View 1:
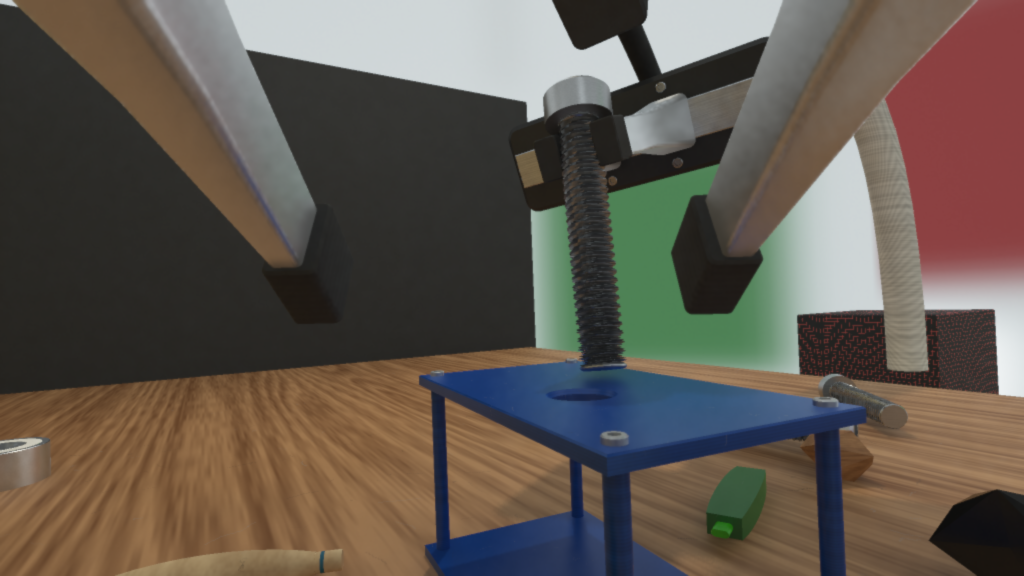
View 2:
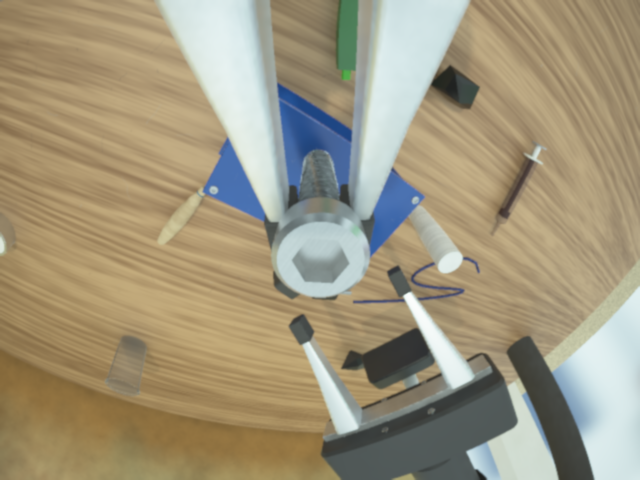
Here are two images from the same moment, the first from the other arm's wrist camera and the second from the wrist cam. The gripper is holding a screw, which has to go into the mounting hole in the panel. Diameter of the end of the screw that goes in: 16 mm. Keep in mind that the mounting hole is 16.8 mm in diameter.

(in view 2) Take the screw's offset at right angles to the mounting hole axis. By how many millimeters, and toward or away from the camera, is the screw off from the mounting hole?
32 mm toward the camera.
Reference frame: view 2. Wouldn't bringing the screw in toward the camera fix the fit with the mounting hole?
No
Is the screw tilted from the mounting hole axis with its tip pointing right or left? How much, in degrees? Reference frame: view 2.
Right, 4.3°
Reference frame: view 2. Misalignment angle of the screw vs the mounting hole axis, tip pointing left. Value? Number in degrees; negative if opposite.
-4.3
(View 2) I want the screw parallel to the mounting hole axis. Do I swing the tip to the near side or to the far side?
Near side
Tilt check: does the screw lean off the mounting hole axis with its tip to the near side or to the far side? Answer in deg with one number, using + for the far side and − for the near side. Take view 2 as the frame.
10.6
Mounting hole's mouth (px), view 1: x=581, y=394
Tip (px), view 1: x=603, y=369
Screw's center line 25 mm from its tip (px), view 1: x=596, y=295
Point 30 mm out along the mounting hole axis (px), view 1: x=576, y=284
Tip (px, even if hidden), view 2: x=318, y=163
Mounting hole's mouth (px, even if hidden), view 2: x=326, y=209
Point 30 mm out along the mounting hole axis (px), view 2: x=335, y=238
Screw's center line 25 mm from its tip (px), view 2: x=318, y=175
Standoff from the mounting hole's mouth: 3 mm
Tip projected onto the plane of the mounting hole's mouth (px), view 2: x=317, y=161
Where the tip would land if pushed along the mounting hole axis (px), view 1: x=603, y=377
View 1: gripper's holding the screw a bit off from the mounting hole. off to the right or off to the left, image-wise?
to the right
